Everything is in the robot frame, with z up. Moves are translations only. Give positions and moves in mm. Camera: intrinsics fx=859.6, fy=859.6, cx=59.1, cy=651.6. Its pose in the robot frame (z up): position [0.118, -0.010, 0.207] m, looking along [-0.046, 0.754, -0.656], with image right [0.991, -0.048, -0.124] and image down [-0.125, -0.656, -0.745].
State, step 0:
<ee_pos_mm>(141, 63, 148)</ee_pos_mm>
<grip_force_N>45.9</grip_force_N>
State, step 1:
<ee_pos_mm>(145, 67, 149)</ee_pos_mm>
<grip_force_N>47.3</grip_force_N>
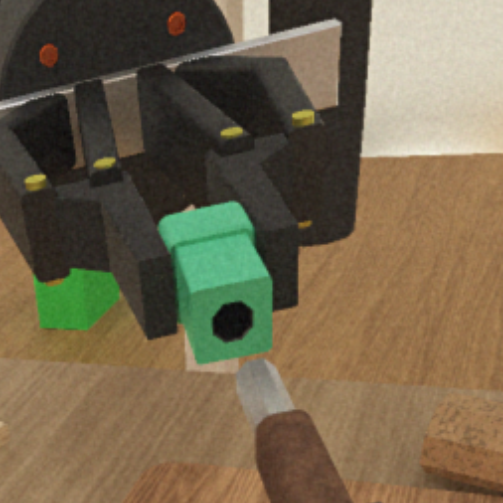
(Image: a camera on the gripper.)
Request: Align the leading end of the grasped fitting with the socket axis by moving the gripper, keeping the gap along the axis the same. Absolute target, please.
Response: (147, 67, 144)
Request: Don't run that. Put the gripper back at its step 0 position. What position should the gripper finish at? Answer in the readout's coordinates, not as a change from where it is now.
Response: (141, 63, 148)
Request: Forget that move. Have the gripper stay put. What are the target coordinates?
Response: (145, 67, 149)
